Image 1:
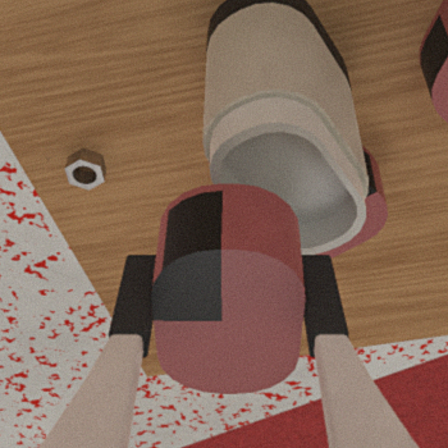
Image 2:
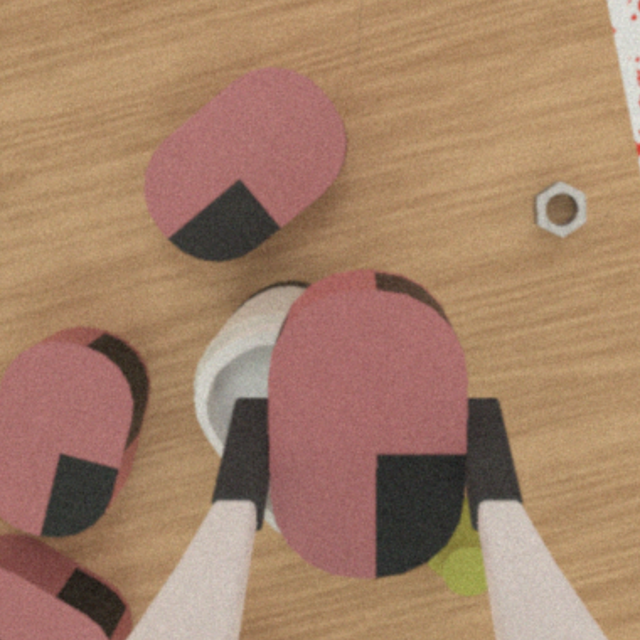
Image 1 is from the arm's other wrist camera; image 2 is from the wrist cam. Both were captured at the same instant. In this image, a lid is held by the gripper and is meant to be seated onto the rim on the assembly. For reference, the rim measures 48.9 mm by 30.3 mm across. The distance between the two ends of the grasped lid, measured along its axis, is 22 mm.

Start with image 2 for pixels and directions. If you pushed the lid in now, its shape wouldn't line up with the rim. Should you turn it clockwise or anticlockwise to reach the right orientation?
Turn it anticlockwise.
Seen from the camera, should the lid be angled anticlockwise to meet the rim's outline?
Yes
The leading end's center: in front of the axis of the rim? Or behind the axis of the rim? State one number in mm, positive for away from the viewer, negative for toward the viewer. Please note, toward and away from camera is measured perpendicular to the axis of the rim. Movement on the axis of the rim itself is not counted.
-14
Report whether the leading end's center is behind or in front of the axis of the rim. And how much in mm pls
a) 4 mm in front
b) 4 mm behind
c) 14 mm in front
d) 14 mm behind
c
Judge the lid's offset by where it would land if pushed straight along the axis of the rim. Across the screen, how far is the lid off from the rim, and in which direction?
14 mm to the right
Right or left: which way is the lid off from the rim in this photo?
It's off to the right.
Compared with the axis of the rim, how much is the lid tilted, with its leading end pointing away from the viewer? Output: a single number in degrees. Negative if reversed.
-2
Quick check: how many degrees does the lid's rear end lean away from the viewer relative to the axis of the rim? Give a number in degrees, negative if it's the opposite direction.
2
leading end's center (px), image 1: [229, 261]
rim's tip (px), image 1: [290, 194]
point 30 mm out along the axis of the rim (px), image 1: [297, 284]
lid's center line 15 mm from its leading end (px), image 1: [228, 306]
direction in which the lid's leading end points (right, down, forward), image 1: [0.01, -0.66, 0.75]
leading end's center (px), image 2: [366, 402]
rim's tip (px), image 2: [292, 439]
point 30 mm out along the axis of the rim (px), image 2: [280, 488]
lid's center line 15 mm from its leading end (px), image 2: [367, 426]
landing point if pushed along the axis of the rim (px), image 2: [366, 386]
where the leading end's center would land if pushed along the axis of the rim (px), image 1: [229, 225]
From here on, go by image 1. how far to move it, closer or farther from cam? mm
closer, 11 mm
